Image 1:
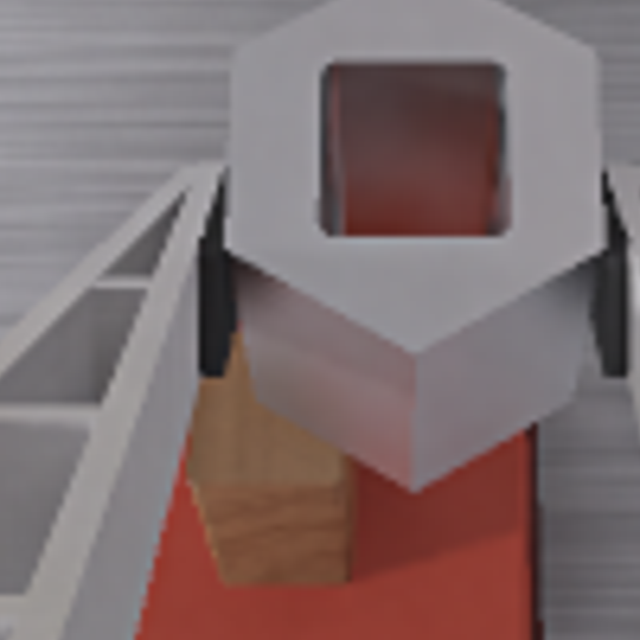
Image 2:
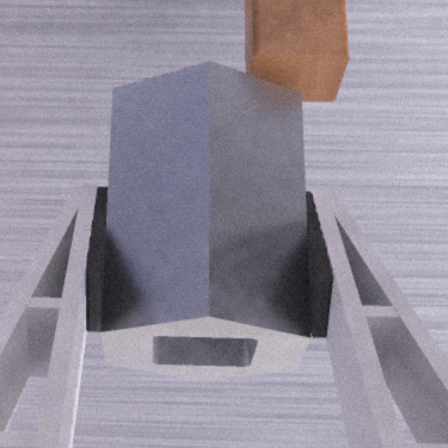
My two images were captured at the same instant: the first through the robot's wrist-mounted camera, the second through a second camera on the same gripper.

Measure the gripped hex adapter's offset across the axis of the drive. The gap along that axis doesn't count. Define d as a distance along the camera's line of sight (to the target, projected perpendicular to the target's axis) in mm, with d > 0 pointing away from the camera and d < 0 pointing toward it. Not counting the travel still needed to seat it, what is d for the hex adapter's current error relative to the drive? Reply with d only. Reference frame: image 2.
5.9
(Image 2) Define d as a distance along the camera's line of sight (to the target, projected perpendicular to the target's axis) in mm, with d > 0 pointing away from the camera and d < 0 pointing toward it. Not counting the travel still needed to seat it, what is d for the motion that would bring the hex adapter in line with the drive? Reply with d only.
-5.9
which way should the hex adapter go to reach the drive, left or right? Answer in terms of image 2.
right
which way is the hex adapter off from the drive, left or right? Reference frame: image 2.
left
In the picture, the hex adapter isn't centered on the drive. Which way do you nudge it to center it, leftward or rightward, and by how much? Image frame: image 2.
Rightward, 12.7 mm
